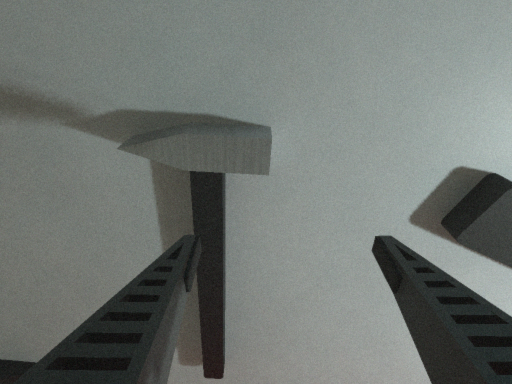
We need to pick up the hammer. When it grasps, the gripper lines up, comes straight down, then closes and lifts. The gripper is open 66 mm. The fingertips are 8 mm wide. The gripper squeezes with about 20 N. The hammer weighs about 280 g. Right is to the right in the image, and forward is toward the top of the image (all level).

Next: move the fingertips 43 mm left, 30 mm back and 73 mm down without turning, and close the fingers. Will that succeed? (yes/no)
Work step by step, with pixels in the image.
Open fingertips: (161, 205) and (260, 205)
Their height above the table: 6 mm
Way in: clear.
The fingers overlap it by 10 mm from their tips.
Width at the pads: 19 mm
Once gripped, the pads press on it head-on.
Weight: about 280 g
Center of mass: (212, 176), 24 mm horizontally from the middle of where it's gripped
The pads can hold that.
Answer: yes
